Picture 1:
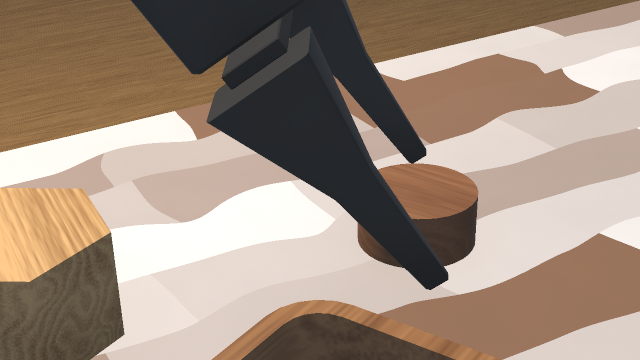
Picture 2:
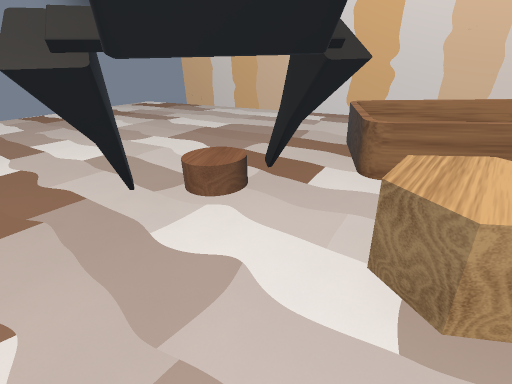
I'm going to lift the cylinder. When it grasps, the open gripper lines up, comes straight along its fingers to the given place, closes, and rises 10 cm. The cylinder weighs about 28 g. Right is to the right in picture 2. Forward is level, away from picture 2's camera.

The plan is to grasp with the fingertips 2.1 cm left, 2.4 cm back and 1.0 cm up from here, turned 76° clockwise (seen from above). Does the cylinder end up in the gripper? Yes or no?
No
